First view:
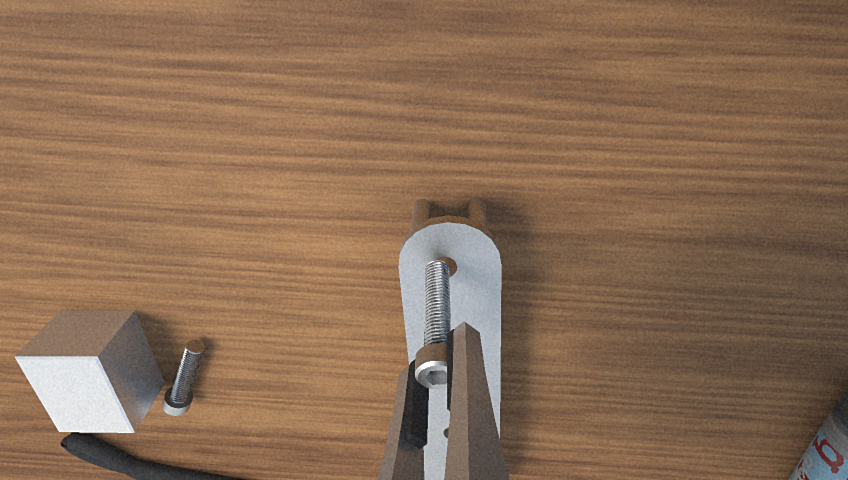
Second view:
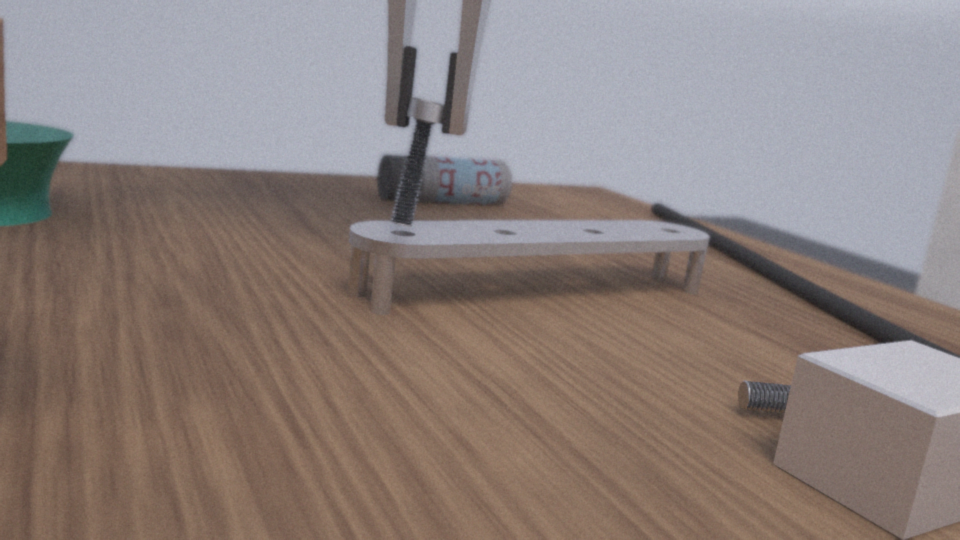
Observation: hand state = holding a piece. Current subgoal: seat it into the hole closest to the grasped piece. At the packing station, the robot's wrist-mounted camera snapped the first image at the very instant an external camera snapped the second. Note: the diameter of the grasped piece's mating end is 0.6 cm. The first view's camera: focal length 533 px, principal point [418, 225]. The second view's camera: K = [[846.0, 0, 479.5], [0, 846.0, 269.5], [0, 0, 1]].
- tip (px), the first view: [437, 268]
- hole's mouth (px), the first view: [444, 267]
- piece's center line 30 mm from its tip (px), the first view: [438, 372]
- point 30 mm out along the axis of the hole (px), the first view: [441, 352]
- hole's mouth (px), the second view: [403, 233]
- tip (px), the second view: [401, 224]
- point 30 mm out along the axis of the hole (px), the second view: [415, 114]
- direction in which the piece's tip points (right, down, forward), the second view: [-0.23, 0.96, 0.14]
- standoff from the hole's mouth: 2.8 mm
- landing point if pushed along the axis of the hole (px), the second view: [400, 235]
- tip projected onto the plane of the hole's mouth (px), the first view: [437, 262]
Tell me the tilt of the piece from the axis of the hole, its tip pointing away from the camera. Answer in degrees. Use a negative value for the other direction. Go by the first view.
-9
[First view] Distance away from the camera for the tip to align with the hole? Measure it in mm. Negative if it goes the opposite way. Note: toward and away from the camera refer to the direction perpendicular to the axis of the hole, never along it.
+1.5
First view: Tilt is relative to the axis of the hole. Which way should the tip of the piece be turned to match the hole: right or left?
Right
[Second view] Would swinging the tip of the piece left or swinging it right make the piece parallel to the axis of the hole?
right
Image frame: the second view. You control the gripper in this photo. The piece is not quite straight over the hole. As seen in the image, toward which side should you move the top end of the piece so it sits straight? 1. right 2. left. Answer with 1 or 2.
2
